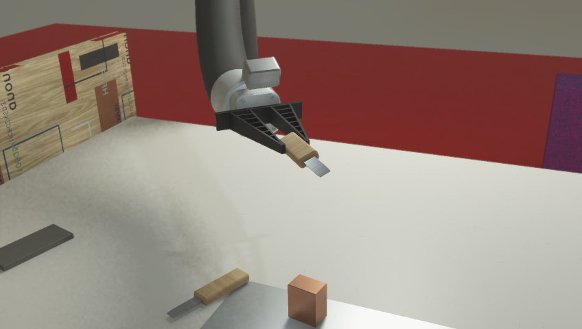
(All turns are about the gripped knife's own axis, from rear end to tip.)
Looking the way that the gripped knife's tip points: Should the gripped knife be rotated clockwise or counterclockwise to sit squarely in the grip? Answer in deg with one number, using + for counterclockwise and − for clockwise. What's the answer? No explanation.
+23
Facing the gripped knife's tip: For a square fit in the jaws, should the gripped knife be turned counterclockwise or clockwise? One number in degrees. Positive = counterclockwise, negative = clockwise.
-23
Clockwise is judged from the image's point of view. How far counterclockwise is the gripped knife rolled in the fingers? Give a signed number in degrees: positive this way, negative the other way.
+23
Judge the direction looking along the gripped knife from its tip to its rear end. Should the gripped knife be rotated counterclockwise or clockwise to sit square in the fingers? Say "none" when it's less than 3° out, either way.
clockwise
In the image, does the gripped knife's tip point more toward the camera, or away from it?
toward
